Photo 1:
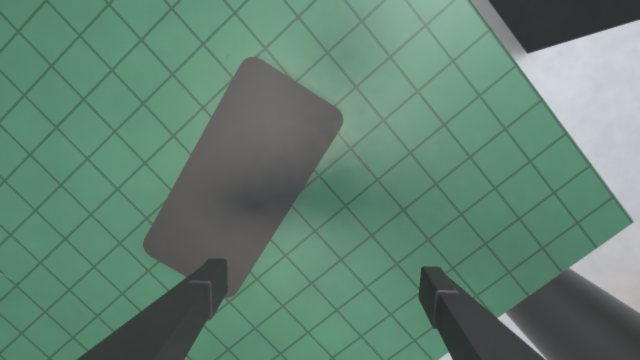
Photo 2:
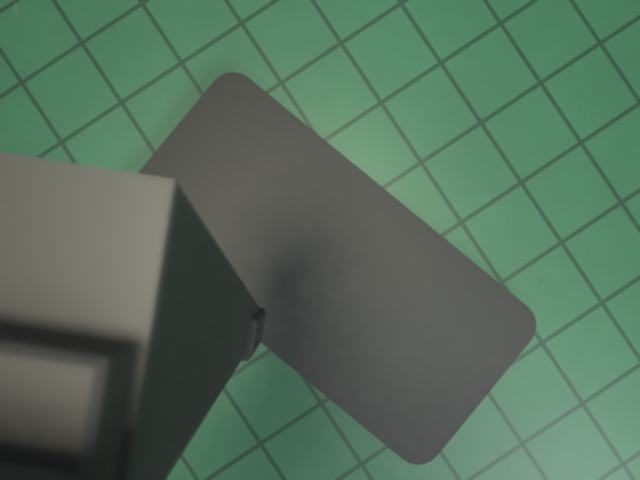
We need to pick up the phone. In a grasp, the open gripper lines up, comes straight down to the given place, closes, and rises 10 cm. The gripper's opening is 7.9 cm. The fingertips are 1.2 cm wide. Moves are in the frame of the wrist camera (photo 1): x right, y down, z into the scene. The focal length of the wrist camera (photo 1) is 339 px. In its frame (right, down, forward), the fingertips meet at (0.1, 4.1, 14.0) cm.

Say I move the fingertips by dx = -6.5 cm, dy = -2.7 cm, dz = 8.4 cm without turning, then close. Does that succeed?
No.

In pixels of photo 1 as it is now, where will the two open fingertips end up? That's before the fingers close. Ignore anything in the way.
(163, 198) and (282, 202)

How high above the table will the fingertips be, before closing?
0.5 cm

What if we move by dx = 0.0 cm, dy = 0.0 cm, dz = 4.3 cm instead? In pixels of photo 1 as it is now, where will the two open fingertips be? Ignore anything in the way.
(249, 253) and (395, 258)

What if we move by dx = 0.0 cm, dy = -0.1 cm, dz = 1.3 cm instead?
(235, 266) and (411, 272)
